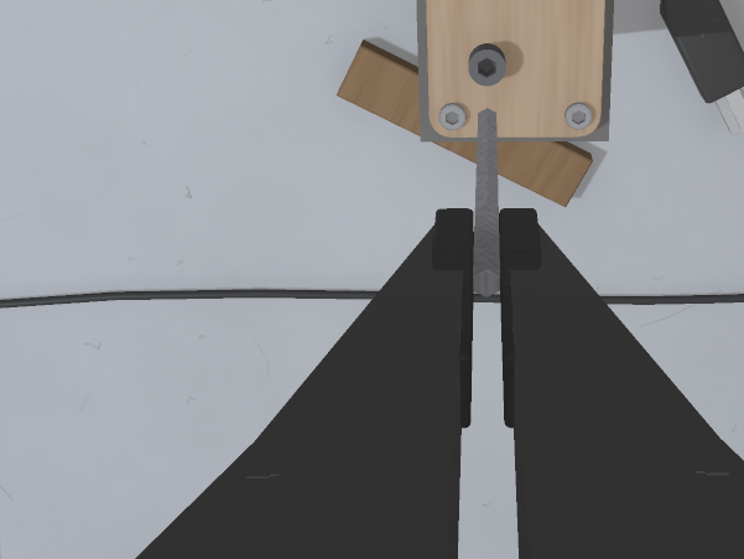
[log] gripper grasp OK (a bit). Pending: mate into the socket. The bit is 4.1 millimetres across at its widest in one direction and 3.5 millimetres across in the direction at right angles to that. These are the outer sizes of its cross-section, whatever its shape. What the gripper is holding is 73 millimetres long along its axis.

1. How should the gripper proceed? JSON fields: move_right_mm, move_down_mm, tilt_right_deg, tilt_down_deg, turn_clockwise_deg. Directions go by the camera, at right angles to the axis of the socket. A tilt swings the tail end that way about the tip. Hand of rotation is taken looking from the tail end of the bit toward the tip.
{"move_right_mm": 0.0, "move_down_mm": 0.1, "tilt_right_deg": 0, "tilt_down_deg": 0, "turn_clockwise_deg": 0}
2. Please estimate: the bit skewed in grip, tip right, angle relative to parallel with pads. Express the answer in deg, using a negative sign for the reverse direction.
0
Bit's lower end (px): [487, 117]
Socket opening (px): [487, 68]
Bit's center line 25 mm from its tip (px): [487, 161]
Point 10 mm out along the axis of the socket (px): [487, 79]
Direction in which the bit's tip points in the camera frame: [0.00, -0.37, 0.93]
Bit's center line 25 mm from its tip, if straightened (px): [487, 161]
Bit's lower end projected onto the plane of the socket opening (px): [487, 67]
